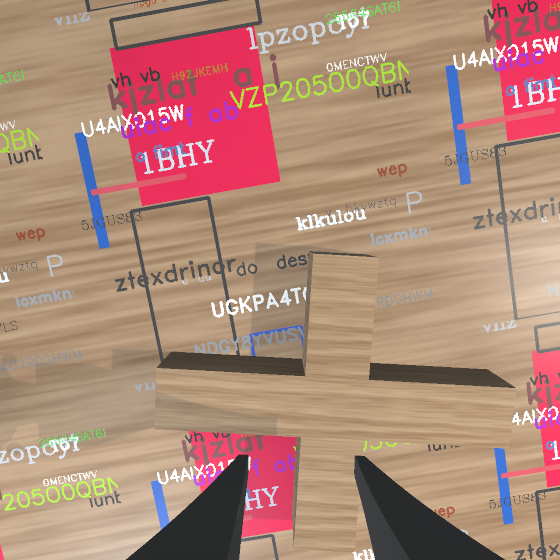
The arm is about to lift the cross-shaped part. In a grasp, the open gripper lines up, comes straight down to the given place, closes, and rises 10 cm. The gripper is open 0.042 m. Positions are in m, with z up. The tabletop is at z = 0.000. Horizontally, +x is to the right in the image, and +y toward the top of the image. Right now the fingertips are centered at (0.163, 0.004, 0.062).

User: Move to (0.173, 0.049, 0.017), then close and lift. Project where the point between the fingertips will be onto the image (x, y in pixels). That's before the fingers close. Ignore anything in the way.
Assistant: (318, 328)

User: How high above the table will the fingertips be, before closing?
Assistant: 0.017 m

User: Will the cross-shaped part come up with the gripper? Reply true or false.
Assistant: false

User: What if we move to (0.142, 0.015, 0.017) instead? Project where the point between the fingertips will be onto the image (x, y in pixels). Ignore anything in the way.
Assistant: (254, 396)
